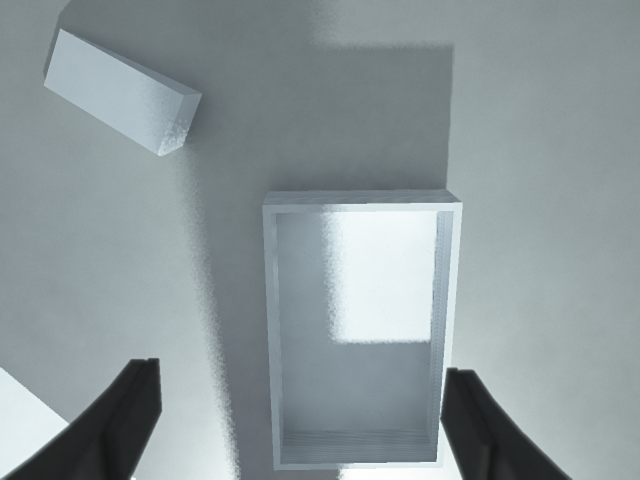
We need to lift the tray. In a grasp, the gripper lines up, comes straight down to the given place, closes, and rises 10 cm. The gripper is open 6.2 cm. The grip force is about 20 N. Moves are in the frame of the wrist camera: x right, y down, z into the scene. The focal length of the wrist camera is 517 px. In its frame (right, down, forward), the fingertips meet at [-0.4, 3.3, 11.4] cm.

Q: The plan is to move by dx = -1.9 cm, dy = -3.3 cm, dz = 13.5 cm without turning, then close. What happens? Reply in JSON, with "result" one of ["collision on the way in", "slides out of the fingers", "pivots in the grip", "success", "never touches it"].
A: {"result": "never touches it"}
